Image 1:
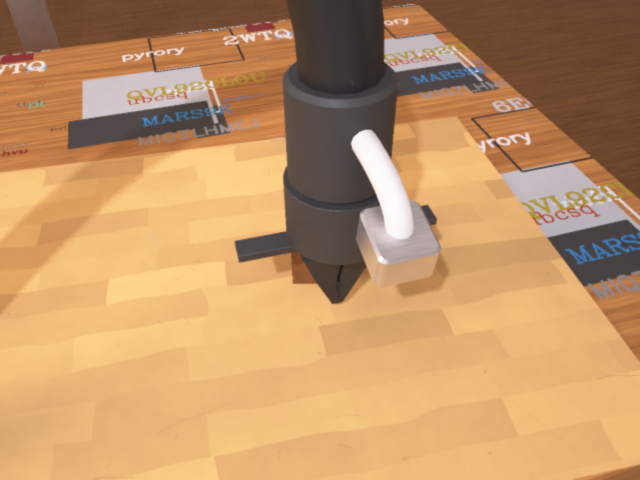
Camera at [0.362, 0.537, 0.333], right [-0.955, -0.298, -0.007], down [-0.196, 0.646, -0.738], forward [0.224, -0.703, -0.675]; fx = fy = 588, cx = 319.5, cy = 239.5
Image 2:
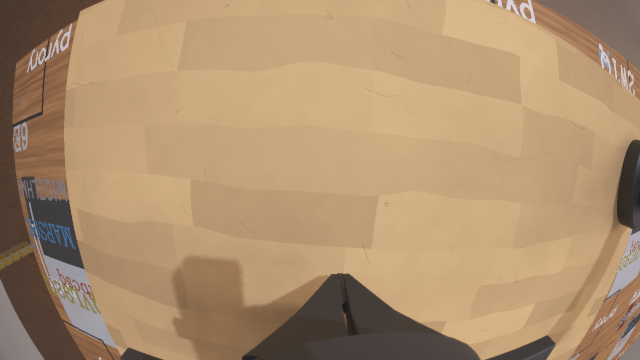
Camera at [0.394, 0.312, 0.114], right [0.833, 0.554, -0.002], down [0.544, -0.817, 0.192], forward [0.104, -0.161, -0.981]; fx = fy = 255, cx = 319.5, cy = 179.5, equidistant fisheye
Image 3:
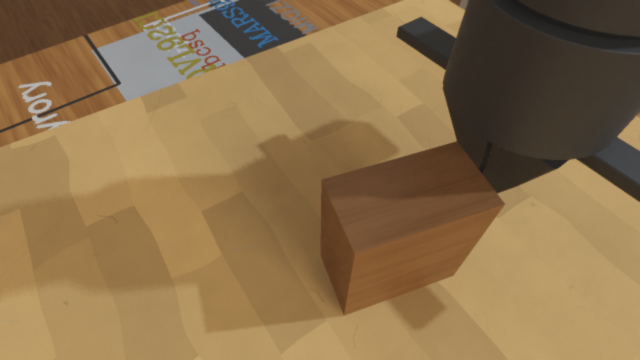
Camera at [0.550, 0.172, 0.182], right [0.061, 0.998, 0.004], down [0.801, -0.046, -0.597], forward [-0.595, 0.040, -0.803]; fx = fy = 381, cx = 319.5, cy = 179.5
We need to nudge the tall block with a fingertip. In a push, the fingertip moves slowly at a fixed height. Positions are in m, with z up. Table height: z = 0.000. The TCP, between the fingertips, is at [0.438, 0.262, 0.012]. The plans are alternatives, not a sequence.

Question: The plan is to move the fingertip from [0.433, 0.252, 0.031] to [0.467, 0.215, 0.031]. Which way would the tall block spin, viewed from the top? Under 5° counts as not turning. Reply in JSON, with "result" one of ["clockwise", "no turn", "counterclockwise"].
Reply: {"result": "no turn"}

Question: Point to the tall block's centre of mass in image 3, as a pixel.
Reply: [396, 234]

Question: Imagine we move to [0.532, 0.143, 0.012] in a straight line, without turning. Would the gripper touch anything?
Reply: Yes.

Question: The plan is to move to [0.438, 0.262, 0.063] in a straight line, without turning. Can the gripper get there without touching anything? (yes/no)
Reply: yes
